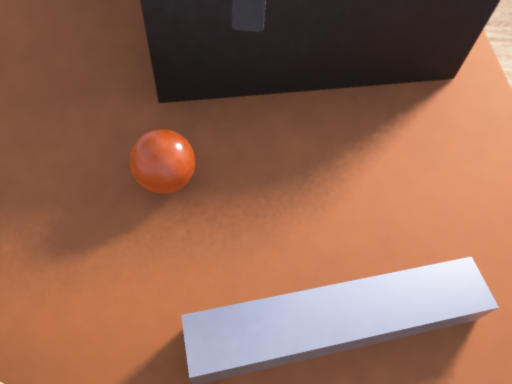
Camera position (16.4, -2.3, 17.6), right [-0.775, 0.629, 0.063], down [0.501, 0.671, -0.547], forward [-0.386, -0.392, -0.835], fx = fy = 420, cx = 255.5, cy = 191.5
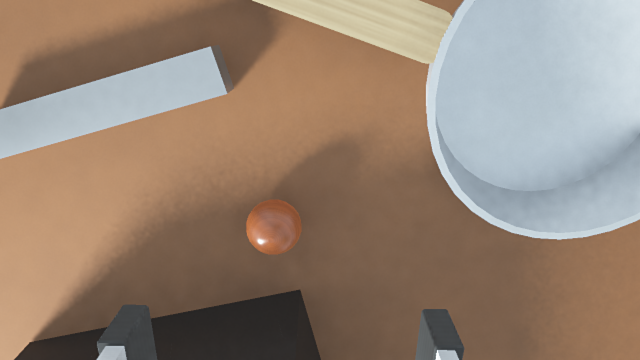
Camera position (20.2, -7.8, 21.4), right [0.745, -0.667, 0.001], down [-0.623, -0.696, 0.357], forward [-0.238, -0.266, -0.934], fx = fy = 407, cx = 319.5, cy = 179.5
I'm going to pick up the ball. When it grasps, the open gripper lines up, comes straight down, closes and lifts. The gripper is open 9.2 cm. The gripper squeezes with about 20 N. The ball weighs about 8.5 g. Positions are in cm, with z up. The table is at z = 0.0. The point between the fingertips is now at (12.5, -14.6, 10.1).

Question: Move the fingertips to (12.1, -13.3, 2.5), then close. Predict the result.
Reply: It slips out of the fingers as they lift.
